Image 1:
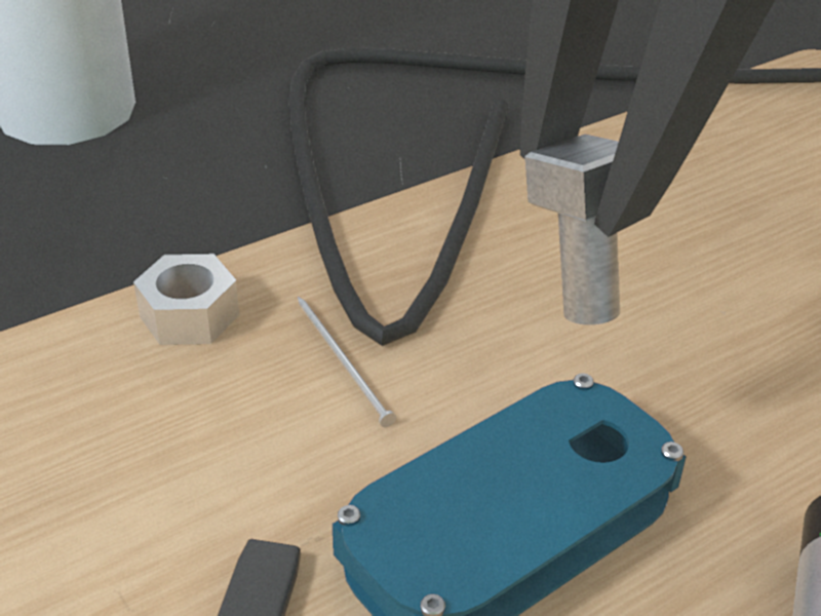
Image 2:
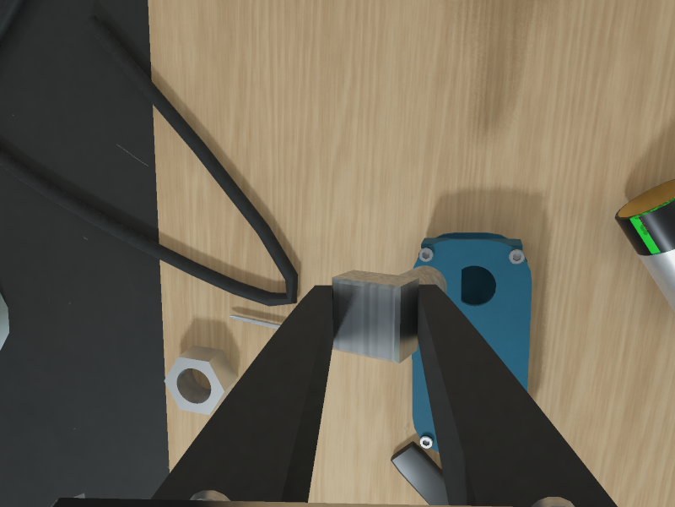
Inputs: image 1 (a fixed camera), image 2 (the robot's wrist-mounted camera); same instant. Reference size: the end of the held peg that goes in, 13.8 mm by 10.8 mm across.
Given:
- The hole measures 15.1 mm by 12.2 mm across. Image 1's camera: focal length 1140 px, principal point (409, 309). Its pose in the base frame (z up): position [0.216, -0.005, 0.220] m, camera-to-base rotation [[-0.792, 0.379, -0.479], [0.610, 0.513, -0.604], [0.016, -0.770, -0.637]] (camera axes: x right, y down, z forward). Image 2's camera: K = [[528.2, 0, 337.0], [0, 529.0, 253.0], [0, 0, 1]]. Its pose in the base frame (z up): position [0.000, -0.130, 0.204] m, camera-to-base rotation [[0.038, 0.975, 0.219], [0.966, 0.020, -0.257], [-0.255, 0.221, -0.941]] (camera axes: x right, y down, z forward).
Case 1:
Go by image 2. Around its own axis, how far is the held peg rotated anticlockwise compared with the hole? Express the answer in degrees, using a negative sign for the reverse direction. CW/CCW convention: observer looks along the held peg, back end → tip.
-1

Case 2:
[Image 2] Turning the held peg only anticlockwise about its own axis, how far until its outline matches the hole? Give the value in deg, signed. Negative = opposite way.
1

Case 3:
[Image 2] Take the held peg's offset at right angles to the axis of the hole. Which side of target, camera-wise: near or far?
Near.

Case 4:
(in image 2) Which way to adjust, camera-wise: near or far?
Far.

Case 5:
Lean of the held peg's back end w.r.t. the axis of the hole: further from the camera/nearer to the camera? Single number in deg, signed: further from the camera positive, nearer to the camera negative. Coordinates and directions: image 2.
-1

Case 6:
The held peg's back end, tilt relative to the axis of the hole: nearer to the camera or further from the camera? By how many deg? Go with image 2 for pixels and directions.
1° nearer

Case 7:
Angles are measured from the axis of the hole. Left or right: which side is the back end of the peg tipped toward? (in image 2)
Left
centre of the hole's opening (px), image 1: (598, 440)
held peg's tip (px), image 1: (591, 312)
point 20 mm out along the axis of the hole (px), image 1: (608, 381)
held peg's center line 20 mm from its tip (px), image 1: (588, 236)
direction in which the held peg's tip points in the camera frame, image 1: [0.11, 0.91, 0.41]
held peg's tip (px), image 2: (426, 287)
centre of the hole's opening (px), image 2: (474, 286)
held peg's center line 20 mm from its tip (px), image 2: (399, 301)
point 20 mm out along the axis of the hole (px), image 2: (473, 303)
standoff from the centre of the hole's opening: 28.1 mm
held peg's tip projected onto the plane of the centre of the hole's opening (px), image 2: (433, 265)
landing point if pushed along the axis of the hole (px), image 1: (579, 395)
